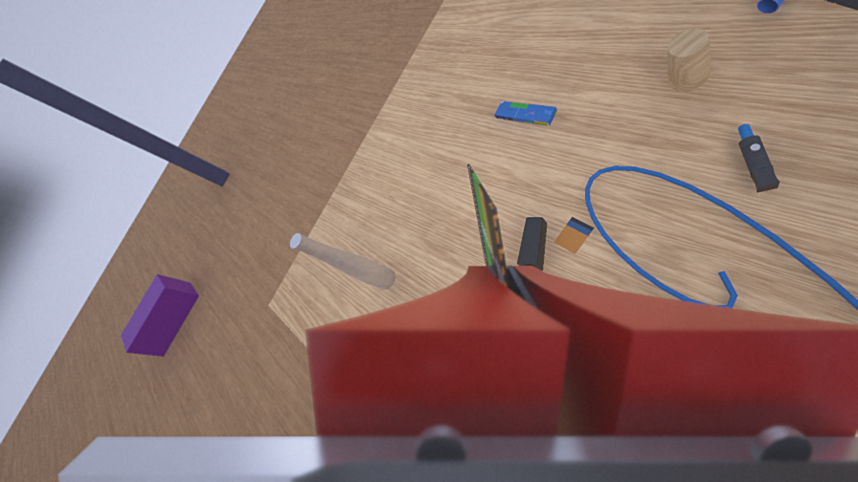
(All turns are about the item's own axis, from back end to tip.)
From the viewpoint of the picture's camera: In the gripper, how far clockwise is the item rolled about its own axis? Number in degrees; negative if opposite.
-12
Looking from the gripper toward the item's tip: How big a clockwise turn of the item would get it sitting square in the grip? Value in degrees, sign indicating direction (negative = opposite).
12
